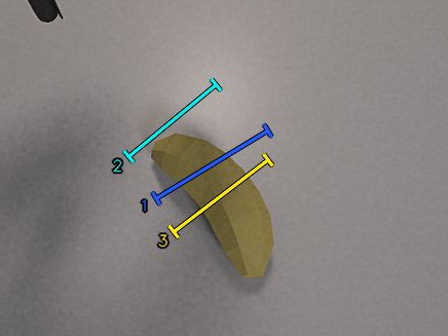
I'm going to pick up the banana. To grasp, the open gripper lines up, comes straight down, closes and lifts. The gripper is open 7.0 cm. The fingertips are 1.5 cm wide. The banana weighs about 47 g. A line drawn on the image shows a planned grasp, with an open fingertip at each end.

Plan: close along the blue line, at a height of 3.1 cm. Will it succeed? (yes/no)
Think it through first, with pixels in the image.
Open fingertips: (156, 198) and (267, 130)
Way in: clear.
Between the pads: nothing. They close 0.3 cm short of it.
Answer: no
